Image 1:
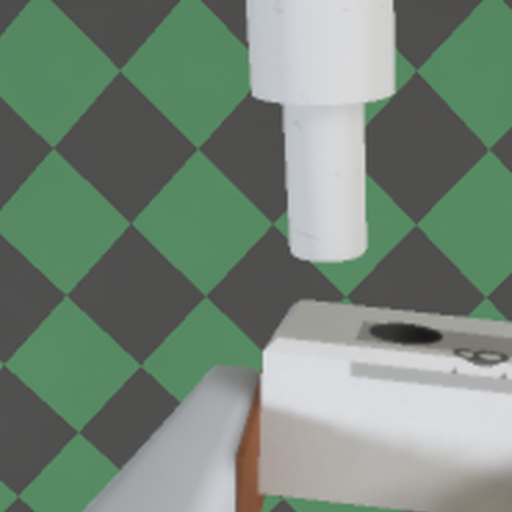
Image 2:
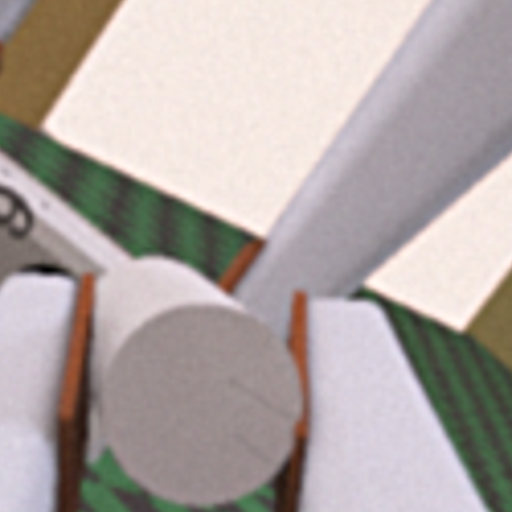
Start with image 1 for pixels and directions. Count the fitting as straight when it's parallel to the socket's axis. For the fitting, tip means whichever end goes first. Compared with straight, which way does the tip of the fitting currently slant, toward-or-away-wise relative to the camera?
Away from the camera
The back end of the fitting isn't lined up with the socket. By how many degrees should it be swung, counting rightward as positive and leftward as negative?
+5°
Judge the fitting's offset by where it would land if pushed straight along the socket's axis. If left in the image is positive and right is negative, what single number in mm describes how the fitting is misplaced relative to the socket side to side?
+9.4 mm
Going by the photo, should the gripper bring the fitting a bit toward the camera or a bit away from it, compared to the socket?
A bit away from the camera, 5.4 mm.
